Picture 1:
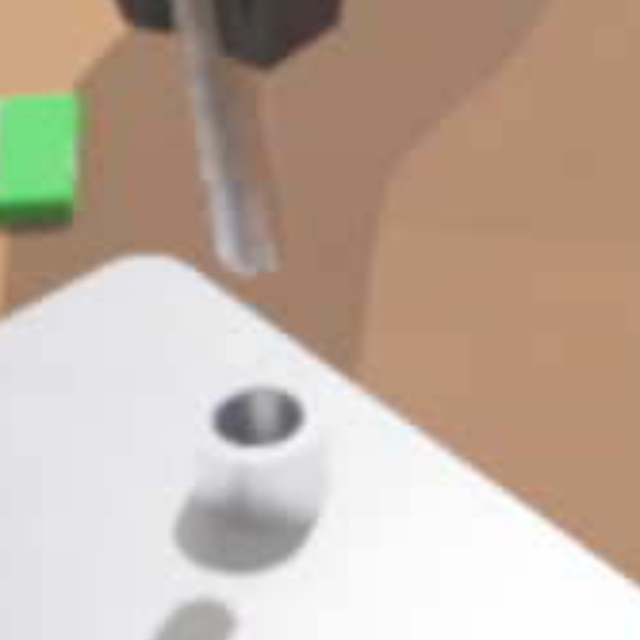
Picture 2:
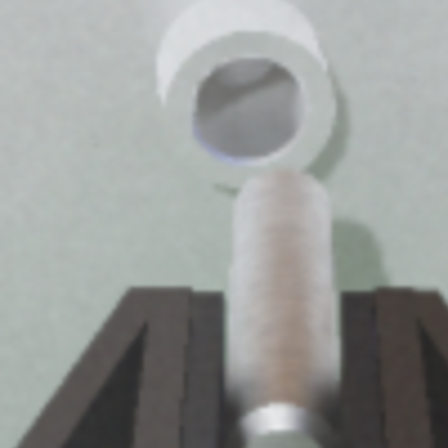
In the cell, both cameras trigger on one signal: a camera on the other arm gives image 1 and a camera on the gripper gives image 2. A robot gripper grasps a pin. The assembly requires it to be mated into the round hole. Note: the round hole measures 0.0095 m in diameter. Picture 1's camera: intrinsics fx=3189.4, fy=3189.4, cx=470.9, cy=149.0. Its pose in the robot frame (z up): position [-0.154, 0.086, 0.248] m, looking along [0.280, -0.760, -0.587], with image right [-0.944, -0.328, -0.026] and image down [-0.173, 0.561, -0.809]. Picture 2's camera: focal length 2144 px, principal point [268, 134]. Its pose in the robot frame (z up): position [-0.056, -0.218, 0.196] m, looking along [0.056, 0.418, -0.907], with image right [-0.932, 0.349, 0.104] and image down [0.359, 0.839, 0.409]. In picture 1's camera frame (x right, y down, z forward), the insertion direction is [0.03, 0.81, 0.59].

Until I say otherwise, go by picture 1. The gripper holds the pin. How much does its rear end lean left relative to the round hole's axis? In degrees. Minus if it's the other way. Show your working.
Leading end at [256, 258]
20 mm back along its center line: [225, 89]
If it were straight, that would be at [242, 96]
The difference has a component of 16.4 px left
At about 10.28 px/mm, that's 16.4 / 10.28 = 1.6 mm
Its rear end leans asin(1.6 / 20) = 5° that way, so its leading end points right
Final answer: 5
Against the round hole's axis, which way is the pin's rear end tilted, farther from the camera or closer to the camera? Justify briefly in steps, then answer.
If it were straight, the pin would be seen about 52° from end-on
It's seen about 57° from end-on
Its rear end leans 57 - 52 = 5° farther from the camera, so its leading end points closer to the camera
Final answer: Farther
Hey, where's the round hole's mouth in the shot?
[258, 416]
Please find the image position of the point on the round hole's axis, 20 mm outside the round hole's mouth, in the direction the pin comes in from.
[245, 265]
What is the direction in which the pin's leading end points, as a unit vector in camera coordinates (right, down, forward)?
[0.11, 0.84, 0.53]
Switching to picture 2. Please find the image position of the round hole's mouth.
[249, 110]
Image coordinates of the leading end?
[282, 205]
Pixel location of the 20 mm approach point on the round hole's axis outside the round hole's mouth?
[275, 215]
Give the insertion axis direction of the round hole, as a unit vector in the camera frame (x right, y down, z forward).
[-0.10, -0.41, 0.91]
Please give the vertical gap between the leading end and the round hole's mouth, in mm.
20.5 mm
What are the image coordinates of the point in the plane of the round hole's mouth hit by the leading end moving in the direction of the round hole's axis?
[256, 98]
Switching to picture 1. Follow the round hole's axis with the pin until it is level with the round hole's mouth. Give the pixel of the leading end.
[269, 413]
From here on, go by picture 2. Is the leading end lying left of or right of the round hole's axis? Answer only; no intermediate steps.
Right
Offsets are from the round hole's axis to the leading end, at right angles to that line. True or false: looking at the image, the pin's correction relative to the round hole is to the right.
False
